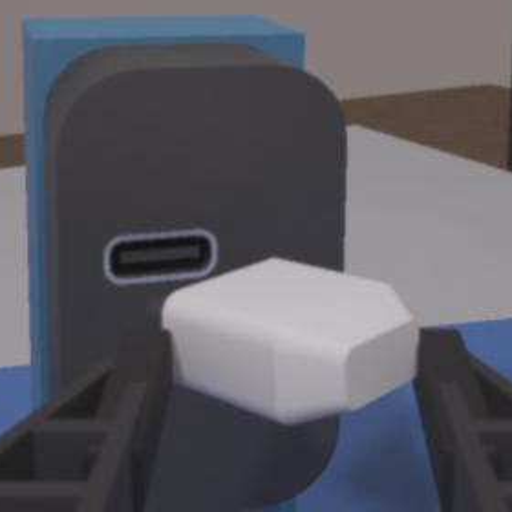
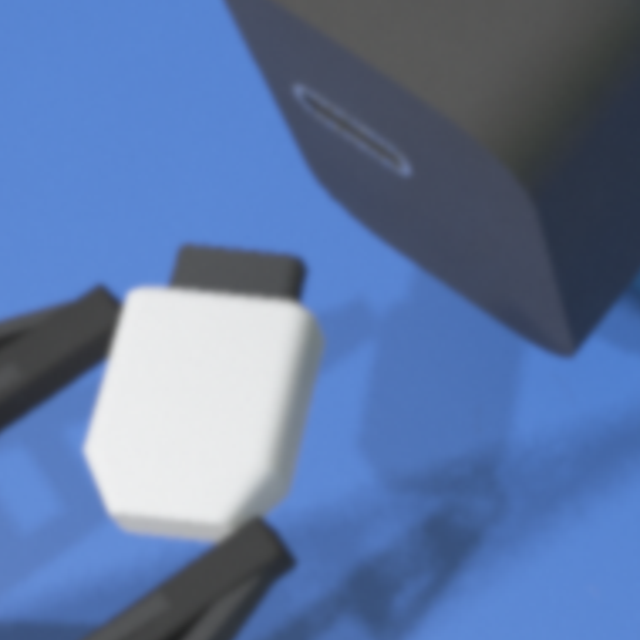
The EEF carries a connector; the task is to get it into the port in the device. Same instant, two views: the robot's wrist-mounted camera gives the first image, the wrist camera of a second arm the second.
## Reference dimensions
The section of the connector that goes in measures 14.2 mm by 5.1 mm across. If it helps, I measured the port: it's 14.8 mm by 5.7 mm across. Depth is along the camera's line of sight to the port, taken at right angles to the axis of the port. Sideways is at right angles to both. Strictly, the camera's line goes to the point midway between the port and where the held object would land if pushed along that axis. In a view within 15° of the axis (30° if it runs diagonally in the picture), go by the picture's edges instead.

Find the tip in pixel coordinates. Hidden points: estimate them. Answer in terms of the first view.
[188, 305]

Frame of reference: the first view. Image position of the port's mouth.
[161, 256]

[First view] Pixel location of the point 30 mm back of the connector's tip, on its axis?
[375, 361]

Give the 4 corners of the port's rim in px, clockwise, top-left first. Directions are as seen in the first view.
[108, 241], [211, 233], [211, 270], [109, 280]

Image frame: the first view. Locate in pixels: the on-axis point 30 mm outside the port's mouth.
[209, 341]

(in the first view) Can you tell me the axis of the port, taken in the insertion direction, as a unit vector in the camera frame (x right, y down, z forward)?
[-0.31, -0.16, 0.94]

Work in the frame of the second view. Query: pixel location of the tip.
[244, 257]

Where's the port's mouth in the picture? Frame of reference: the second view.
[352, 130]

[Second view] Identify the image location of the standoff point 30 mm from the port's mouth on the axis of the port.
[174, 337]

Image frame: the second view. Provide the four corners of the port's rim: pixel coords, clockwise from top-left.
[297, 85], [399, 155], [407, 175], [307, 106]

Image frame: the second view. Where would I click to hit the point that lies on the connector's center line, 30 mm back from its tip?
[177, 516]

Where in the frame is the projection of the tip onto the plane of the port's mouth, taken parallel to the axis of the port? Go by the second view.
[353, 131]

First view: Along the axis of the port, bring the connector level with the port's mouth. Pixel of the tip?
[161, 257]

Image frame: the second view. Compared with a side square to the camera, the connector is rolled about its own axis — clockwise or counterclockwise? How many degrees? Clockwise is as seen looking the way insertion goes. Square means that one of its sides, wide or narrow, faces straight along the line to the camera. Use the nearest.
counterclockwise, 17.6 deg

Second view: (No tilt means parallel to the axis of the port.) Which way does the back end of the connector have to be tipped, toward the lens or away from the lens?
Away from the lens

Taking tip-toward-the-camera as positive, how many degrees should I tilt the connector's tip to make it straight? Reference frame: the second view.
17.2 degrees

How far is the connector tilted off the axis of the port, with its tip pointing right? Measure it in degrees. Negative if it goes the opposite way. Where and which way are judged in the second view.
-23.9

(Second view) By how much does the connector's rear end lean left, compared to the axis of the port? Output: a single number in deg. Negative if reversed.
-23.9
